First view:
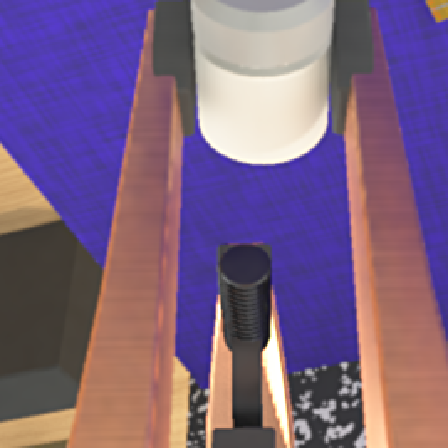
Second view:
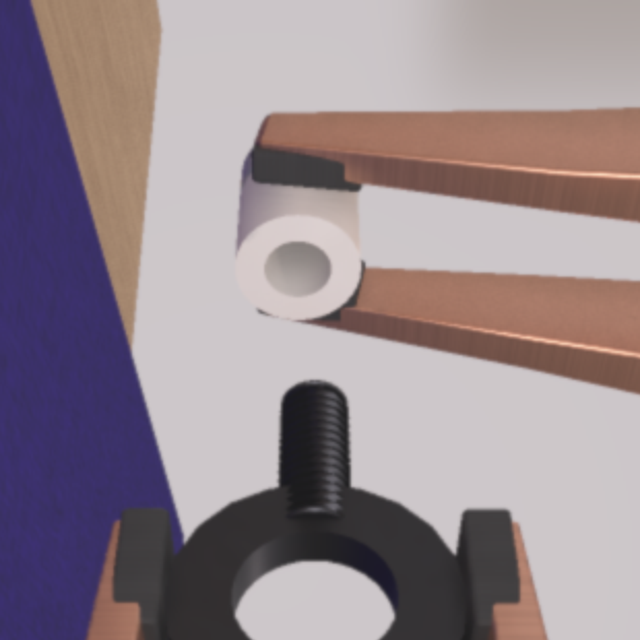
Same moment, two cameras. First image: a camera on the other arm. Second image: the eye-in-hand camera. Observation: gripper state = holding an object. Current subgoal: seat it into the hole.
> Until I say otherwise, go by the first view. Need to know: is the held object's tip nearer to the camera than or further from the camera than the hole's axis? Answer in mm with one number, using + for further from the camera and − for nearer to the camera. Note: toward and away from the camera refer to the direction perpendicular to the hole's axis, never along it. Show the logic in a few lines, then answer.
The first view: leading end at (245, 263), hole at (263, 115)
The second view: leading end at (314, 404), hole at (297, 269)
Let g be the gap along the axis, d the offset away from the first view's camera, and s the offset to the right in the first view
s ≈ -3.5 mm
In the first view it looks 27.4 mm out along the axis: 0.7 g - 0.71 d - 0.01 s = 27.4
In the second view it looks 2.6 mm across the axis (right is positive): -1.0 d + 0.01 s = 2.6
Solving: g = 36.4 mm, d = -2.6 mm
Answer: -2.6
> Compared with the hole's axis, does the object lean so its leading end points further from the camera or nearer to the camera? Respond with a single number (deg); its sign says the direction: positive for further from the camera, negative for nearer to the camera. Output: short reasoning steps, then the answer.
Leading end at (245, 263)
50 mm back along its center line: (249, 400)
If it were straight, that would be at (249, 400)
The difference has a component of 0.0 px nearer to the camera
At about 4.27 px/mm, that's 0.0 / 4.27 = 0.0 mm
Its tail end leans asin(0.0 / 50) = 0° that way
Answer: 0
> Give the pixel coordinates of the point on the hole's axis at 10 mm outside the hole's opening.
(263, 157)
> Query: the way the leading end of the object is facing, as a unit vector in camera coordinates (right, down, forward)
[-0.01, -0.76, -0.65]
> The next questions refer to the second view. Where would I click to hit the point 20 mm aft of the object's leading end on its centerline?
(314, 508)
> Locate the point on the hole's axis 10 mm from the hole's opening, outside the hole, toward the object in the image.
(297, 308)
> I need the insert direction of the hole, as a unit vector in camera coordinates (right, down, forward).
[0.02, -0.77, 0.64]
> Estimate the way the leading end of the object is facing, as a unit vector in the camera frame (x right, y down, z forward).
[0.02, -0.77, 0.64]
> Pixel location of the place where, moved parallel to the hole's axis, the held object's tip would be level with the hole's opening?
(314, 251)
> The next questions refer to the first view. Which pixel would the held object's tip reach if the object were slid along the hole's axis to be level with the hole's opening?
(241, 128)
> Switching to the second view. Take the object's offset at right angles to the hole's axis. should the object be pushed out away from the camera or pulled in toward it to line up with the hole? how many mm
pushed out away from the camera, 3.5 mm
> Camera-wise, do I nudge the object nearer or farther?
farther
